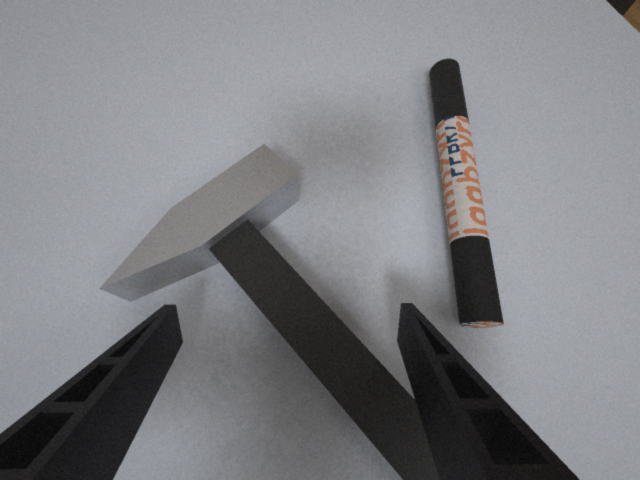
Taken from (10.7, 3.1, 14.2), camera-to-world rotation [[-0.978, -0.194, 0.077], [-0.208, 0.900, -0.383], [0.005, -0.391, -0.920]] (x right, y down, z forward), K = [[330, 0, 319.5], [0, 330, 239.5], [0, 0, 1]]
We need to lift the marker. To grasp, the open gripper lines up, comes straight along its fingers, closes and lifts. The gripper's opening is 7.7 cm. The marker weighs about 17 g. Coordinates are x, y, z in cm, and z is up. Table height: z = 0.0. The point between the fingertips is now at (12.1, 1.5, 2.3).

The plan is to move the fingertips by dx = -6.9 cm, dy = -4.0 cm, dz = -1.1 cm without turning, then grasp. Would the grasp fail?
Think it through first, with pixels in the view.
Open fingertips: (383, 267) and (569, 266)
Their height above the table: 1.3 cm
Way in: clear.
The fingers overlap it by 1.2 cm from their tips.
Width at the pads: 1.5 cm
Once gripped, the pads press on it about 5° from head-on.
Weight: about 17 g
Center of mass: (459, 175)
The pads can hold that.
Answer: No.

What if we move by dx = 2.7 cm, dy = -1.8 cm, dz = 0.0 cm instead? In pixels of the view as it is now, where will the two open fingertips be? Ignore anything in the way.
(128, 261) and (332, 260)

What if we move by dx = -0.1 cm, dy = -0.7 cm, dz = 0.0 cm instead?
(190, 303) and (404, 302)

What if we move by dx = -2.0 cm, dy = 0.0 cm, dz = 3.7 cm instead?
(197, 317) and (511, 315)

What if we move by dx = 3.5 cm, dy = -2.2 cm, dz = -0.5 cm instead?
(121, 252) and (314, 251)
